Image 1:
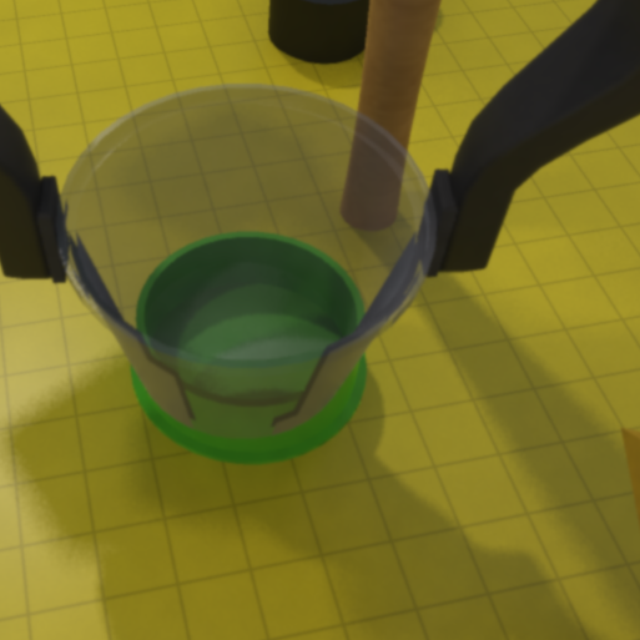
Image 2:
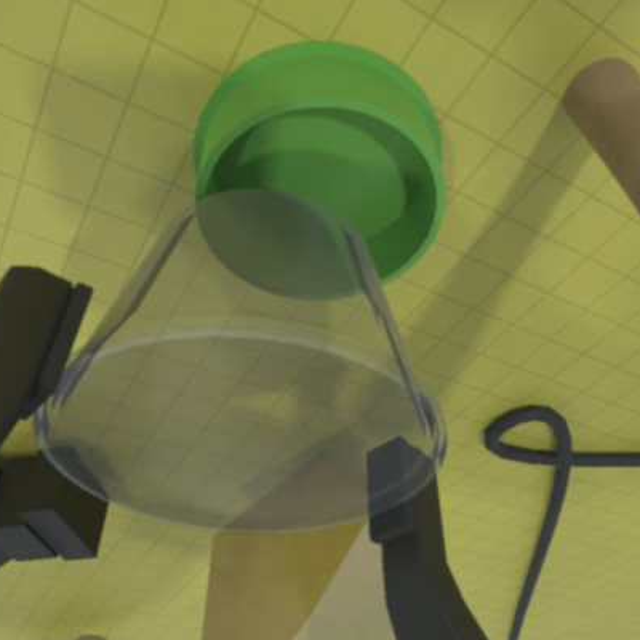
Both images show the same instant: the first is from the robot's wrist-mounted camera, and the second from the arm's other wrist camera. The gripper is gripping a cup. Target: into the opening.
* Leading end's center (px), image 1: (241, 344)
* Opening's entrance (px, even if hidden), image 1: (250, 312)
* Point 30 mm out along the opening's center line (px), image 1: (255, 188)
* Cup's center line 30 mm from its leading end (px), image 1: (244, 226)
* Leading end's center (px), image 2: (265, 273)
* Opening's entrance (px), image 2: (321, 213)
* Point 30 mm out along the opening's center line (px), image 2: (330, 350)
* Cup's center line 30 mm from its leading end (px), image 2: (248, 431)
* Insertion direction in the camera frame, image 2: [-0.05, -0.69, 0.72]
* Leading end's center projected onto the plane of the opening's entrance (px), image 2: (266, 250)
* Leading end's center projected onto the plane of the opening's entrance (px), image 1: (240, 366)
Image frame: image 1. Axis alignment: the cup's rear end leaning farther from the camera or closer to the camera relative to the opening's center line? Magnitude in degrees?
Closer, 4°
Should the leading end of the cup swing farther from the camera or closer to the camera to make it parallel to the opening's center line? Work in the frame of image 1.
Closer
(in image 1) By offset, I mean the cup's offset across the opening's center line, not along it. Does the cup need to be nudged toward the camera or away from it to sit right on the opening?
Away from it
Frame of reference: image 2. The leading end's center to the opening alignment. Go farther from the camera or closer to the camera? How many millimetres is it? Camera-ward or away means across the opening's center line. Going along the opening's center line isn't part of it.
Closer, 8.2 mm
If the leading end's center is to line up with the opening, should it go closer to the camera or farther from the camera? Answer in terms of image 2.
Closer
